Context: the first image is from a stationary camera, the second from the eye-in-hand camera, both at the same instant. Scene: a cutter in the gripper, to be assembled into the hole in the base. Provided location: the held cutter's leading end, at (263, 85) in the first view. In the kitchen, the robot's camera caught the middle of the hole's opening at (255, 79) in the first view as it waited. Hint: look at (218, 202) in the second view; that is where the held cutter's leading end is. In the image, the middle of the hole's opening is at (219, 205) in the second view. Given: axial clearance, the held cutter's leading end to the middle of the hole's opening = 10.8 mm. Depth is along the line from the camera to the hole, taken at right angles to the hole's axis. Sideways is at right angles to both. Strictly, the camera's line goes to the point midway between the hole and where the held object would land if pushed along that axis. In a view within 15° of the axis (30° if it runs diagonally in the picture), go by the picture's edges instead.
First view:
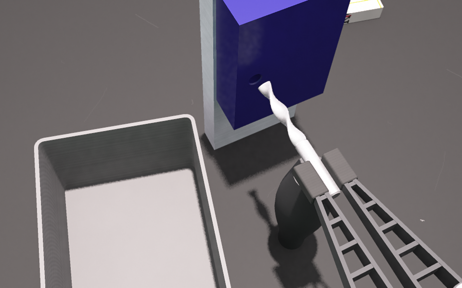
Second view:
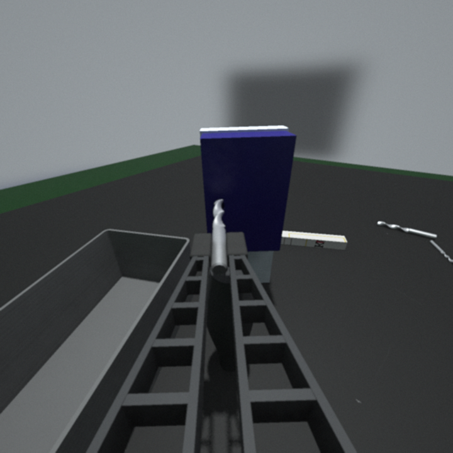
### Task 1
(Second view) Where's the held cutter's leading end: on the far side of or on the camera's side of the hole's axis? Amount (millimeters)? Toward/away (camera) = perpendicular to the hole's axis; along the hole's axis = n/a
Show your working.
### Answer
The second view: leading end at (218, 202), hole at (219, 205)
The first view: leading end at (263, 85), hole at (255, 79)
Let g be the gap along the axis, d the offset away from the second view's camera, and s the offset to the right in the second view
s ≈ -0.9 mm
In the second view it looks -2.9 mm out along the axis: 0.43 g + 0.9 d + 0.01 s = -2.9
In the first view it looks 5.4 mm out along the axis: 0.87 g + 0.46 d + 0.19 s = 5.4
Solving: g = 10.8 mm, d = -8.4 mm
=> 8.4 mm to the camera's side

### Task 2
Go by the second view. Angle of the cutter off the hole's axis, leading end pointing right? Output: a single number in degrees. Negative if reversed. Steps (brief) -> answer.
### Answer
Leading end at (218, 202)
50 mm back along its center line: (219, 237)
If it were straight, that would be at (219, 237)
The difference has a component of 0.0 px left
At about 1.72 px/mm, that's 0.0 / 1.72 = 0.0 mm
Its back end leans asin(0.0 / 50) = 0° that way
=> 0

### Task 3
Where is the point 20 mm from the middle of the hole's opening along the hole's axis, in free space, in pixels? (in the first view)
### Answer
(271, 104)

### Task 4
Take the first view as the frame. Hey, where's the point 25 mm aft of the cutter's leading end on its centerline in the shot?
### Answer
(285, 118)

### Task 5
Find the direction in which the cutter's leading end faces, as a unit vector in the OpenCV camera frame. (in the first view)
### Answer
[-0.44, -0.79, 0.43]

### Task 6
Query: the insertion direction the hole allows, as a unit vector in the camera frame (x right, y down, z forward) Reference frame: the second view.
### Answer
[-0.02, -0.52, 0.86]

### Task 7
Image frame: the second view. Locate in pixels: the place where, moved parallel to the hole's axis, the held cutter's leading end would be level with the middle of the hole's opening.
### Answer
(218, 196)

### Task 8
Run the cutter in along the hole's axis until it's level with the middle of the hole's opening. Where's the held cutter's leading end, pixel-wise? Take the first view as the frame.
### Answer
(255, 71)
